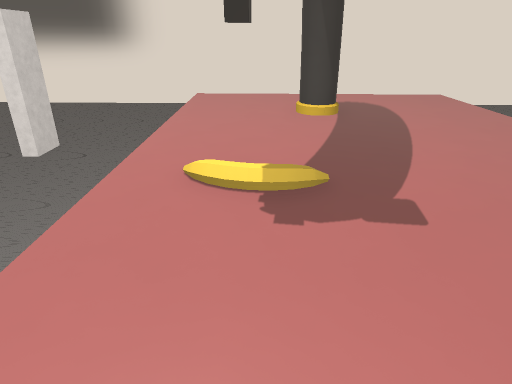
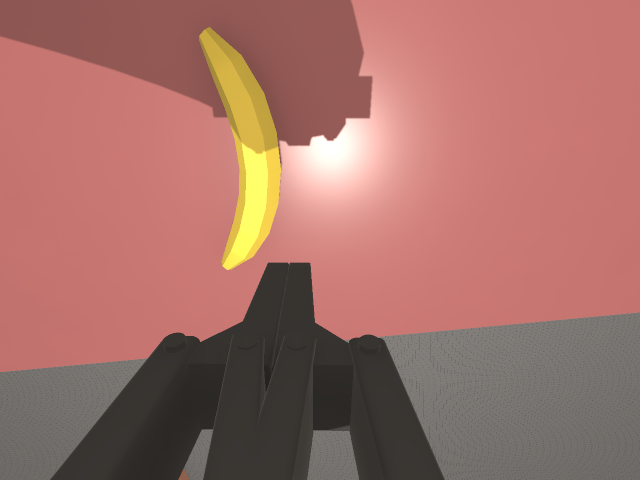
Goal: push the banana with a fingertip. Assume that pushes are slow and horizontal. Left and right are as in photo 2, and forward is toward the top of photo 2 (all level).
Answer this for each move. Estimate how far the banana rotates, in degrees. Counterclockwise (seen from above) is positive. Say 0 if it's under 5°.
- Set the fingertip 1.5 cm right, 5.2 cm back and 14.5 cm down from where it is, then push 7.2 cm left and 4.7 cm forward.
-24
